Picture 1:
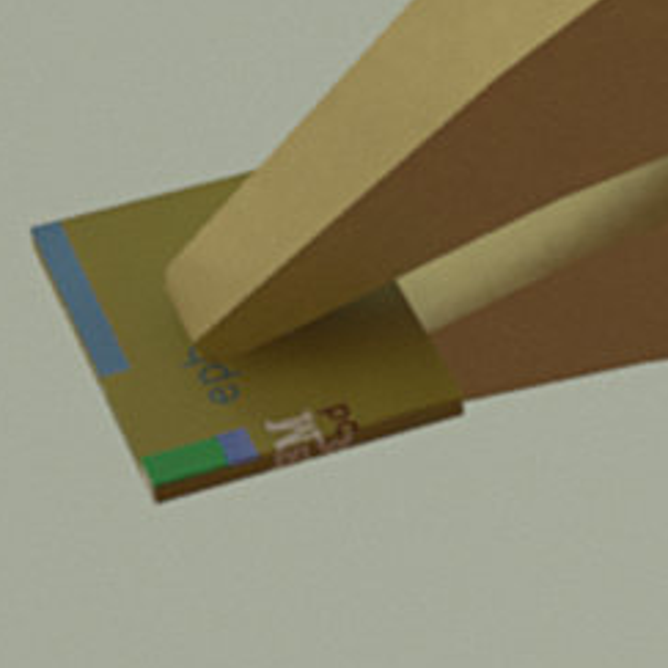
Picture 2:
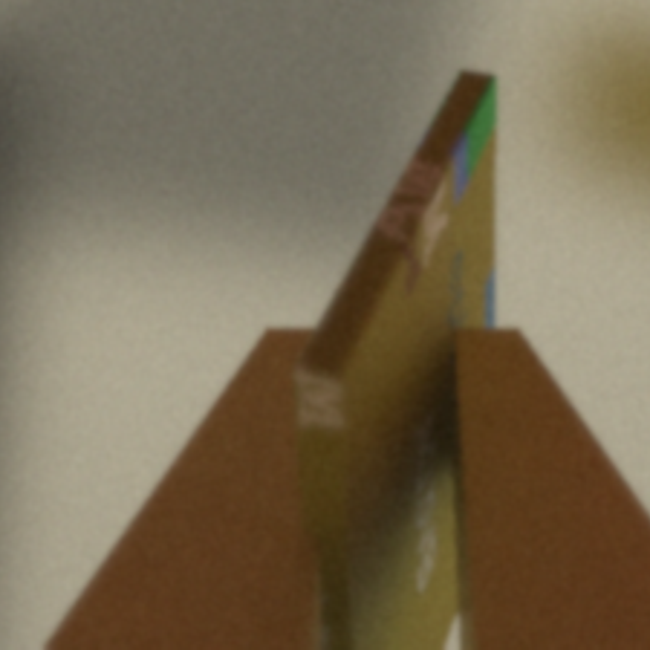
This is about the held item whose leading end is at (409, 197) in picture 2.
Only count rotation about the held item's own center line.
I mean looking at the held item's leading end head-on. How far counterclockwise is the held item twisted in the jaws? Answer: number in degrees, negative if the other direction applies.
-19

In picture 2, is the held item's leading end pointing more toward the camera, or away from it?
Toward

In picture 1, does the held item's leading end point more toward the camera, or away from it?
Toward

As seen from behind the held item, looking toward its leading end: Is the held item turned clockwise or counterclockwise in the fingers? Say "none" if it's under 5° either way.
Counterclockwise
